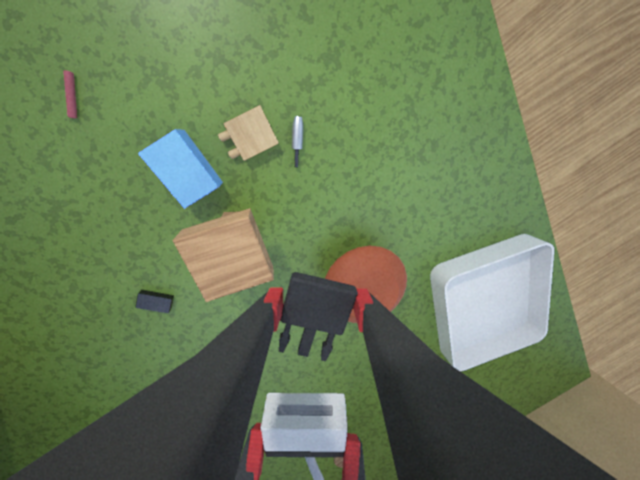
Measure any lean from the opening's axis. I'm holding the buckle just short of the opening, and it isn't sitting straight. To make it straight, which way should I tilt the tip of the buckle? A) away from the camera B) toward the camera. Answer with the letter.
A
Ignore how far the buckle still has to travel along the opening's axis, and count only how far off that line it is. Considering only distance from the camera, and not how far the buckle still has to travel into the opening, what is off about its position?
It is too far from the camera
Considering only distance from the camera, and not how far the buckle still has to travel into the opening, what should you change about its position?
Move it closer to the camera
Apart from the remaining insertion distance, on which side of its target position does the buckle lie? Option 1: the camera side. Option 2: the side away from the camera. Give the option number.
2
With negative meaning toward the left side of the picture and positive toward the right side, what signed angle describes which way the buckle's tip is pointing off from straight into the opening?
-15°
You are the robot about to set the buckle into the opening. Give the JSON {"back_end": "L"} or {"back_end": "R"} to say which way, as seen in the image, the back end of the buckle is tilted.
{"back_end": "R"}
